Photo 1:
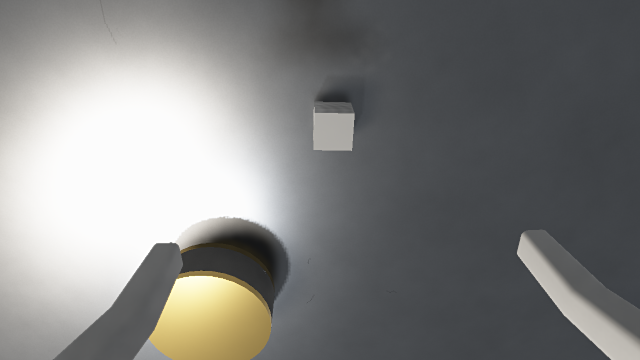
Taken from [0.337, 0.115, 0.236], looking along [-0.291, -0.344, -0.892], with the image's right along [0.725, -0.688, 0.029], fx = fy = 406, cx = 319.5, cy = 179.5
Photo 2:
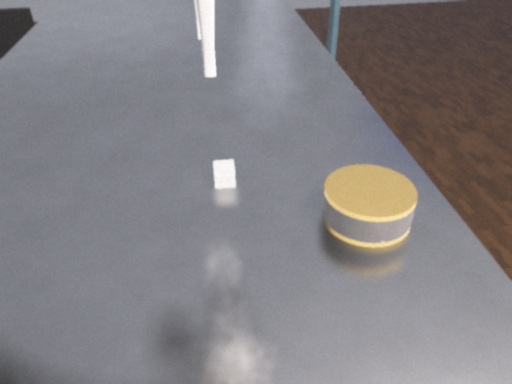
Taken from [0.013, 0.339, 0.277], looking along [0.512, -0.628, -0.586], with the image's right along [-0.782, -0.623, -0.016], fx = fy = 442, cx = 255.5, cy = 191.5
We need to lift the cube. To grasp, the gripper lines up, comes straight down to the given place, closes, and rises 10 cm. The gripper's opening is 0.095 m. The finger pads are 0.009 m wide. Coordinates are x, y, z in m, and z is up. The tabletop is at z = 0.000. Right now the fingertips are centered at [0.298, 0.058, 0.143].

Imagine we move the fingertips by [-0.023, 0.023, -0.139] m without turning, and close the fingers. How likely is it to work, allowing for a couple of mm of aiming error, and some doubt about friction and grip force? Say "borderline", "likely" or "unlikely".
unlikely
